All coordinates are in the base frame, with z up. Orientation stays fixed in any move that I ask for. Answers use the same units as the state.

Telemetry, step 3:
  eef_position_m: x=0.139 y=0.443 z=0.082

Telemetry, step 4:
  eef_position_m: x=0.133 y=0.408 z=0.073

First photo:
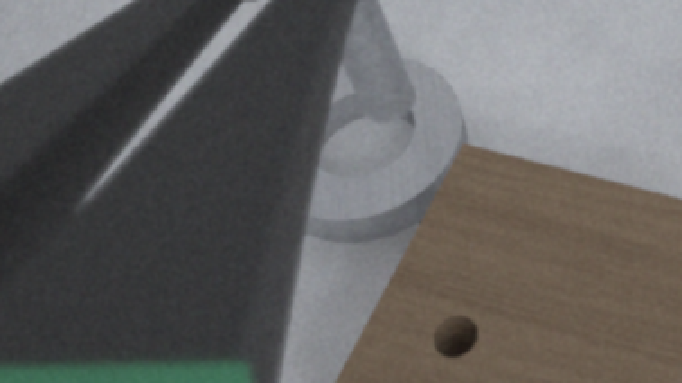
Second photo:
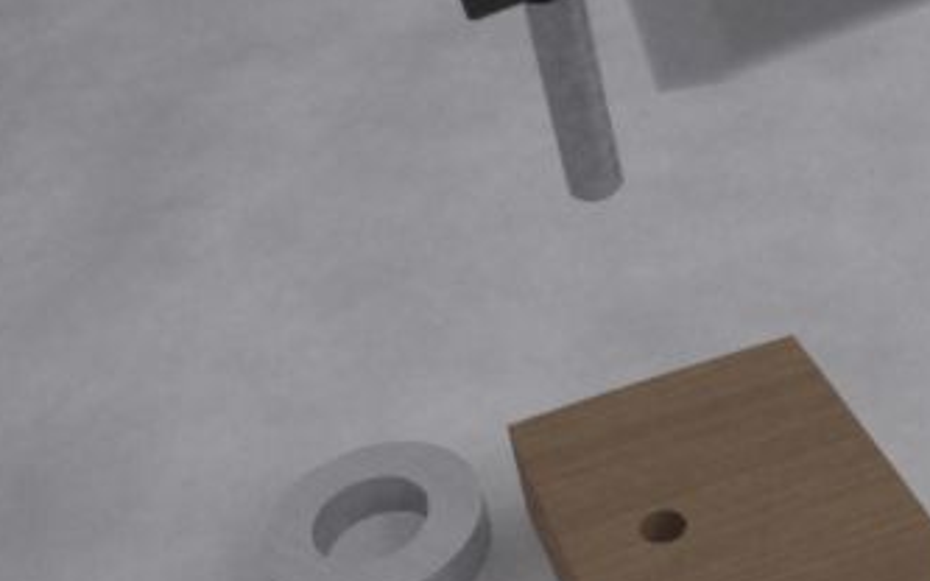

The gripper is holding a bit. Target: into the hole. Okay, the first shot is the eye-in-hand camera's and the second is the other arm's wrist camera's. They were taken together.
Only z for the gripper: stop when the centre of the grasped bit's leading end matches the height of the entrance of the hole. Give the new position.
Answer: x=0.133 y=0.408 z=0.012
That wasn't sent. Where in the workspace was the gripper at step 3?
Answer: x=0.139 y=0.443 z=0.082
